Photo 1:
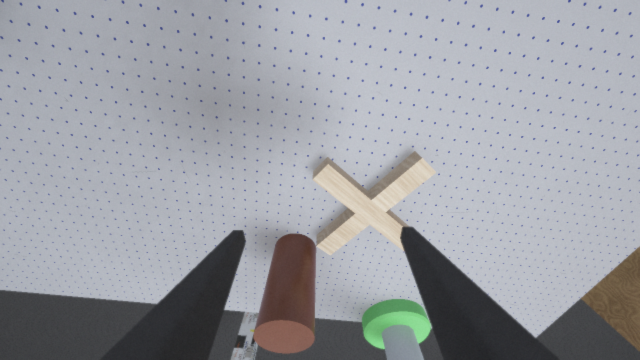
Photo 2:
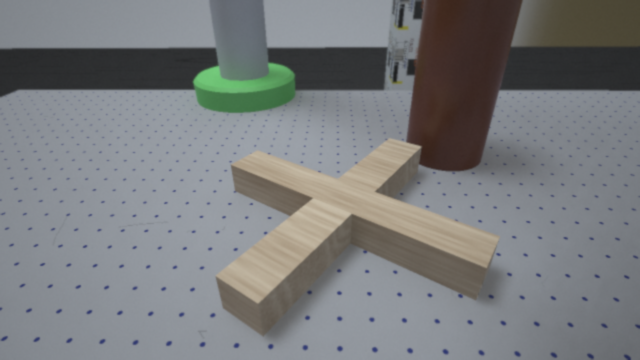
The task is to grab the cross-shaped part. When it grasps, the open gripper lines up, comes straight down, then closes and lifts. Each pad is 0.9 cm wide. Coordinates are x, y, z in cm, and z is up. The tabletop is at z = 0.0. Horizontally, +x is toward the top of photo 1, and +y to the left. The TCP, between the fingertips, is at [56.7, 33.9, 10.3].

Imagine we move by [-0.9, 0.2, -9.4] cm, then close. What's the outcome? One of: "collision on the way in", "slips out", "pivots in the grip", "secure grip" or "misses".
slips out

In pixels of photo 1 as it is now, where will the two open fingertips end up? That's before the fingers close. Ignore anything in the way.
[276, 169] and [361, 167]

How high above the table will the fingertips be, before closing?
0.9 cm

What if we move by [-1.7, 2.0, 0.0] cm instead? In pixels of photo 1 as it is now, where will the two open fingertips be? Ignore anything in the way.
[211, 260] and [357, 257]

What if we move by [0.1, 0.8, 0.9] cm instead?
[219, 247] and [388, 243]
